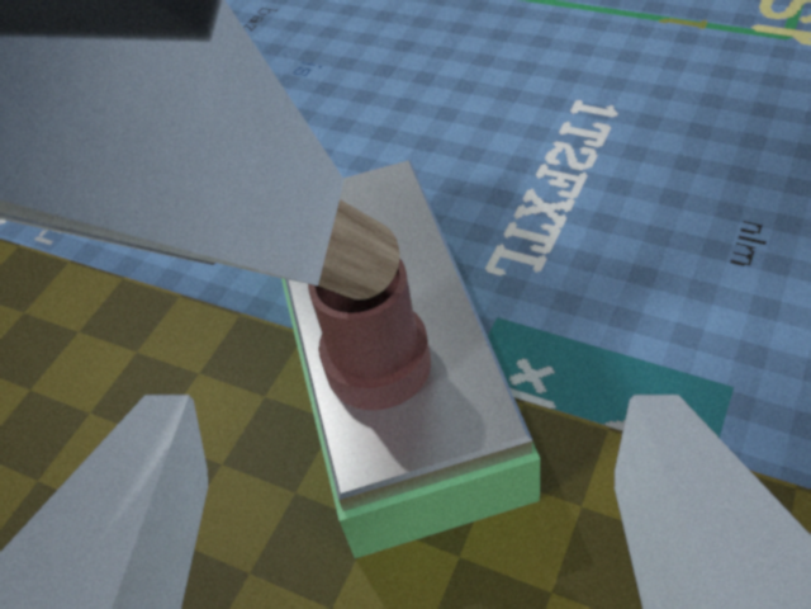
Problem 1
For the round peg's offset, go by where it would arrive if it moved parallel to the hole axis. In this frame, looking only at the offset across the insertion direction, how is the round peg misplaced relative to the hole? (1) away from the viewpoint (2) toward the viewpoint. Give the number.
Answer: 2
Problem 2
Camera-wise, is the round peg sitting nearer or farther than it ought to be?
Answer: nearer
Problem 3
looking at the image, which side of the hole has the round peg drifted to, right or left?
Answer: right
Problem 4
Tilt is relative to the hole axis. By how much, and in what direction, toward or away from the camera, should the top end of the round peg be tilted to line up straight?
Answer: 22° away from the camera
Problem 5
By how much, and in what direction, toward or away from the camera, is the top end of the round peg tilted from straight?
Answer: 22° toward the camera
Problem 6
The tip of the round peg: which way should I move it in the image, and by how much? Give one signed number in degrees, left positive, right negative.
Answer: 25°
